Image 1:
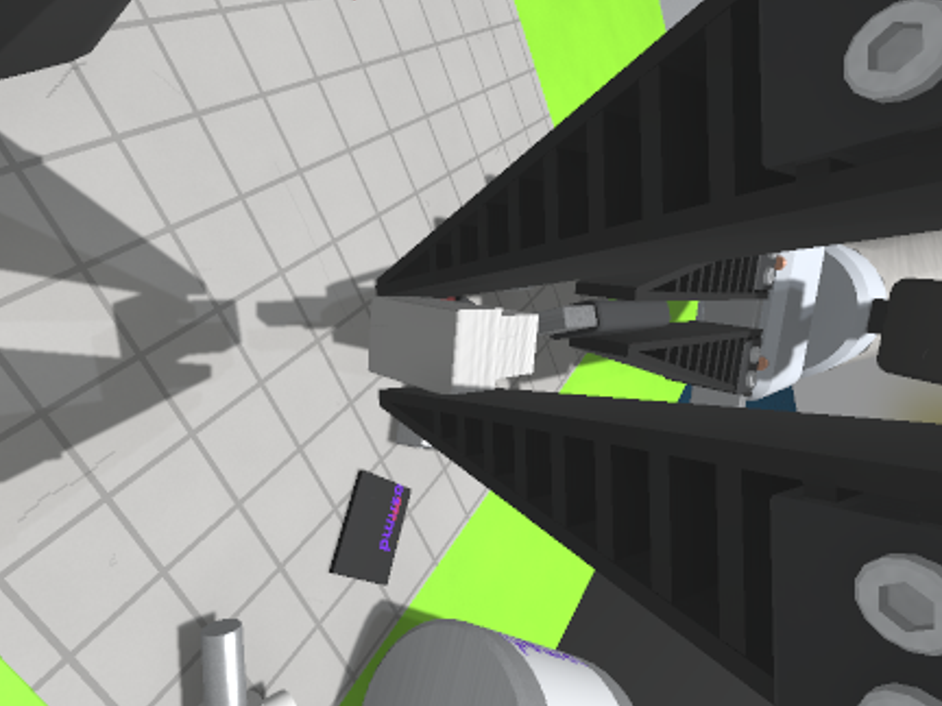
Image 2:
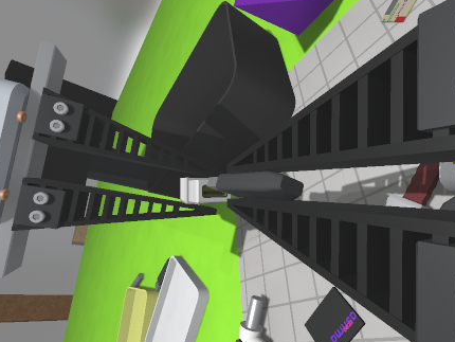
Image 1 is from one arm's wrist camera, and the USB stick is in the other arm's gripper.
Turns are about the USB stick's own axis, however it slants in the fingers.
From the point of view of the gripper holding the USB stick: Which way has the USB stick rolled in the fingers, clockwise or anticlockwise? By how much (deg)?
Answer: 18.1° clockwise
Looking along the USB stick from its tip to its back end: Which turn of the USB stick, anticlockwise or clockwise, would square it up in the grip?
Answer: Clockwise
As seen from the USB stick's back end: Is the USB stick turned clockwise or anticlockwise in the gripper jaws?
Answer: Clockwise
